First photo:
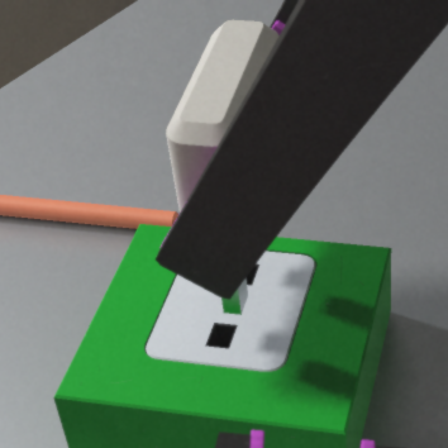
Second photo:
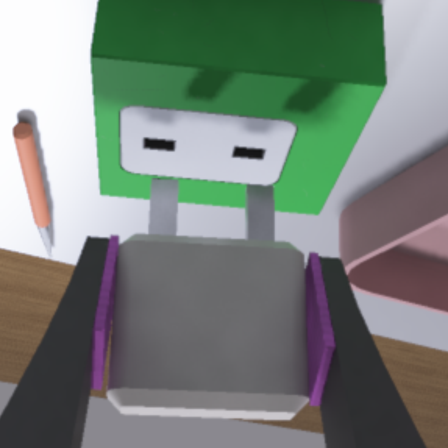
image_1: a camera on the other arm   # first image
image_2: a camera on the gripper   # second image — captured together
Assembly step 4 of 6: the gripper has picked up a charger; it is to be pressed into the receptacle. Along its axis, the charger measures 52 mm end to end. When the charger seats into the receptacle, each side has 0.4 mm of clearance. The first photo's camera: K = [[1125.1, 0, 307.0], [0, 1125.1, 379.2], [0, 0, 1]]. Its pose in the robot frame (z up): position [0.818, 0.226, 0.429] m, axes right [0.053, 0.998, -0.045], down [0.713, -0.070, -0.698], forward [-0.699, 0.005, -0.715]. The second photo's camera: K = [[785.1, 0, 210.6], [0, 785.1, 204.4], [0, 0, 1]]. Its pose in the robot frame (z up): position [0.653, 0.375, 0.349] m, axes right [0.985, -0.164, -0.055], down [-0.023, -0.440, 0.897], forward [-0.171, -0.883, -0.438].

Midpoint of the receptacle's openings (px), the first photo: x=233, y=303
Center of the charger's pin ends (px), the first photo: x=248, y=271
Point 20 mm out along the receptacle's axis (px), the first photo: x=225, y=236
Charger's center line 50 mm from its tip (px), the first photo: x=224, y=79
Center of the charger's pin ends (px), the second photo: x=212, y=184
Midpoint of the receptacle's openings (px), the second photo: x=204, y=148
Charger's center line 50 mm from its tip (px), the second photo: x=207, y=402
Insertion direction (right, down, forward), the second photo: [0.06, -0.90, 0.44]
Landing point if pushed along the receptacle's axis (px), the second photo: x=215, y=139
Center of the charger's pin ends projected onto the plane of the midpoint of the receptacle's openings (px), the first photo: x=252, y=312
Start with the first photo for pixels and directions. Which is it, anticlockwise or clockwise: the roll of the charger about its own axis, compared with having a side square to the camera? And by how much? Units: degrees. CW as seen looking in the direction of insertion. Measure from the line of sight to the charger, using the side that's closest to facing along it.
Clockwise, 18°
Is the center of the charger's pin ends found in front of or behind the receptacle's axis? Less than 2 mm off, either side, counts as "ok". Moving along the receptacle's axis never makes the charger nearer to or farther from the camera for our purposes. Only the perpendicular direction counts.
In front
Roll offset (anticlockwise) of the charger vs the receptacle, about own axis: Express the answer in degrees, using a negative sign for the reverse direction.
0
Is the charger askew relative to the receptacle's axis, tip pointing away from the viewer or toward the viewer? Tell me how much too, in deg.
Away, 2°
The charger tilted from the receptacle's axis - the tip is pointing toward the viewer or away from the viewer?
Away
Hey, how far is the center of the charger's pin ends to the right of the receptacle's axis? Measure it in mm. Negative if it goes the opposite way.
4.2
